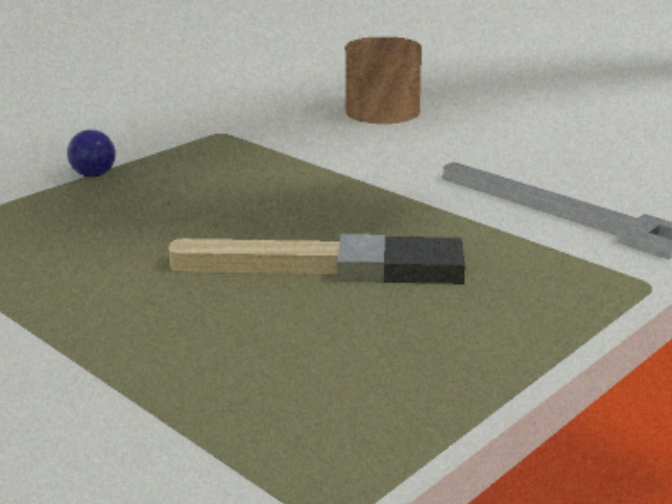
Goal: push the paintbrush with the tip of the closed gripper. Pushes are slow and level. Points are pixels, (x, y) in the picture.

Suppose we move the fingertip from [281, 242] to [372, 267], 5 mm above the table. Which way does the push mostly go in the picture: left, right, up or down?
right

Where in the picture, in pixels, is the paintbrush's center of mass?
[336, 257]

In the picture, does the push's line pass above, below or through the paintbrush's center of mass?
Through it

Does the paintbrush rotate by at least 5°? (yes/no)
no
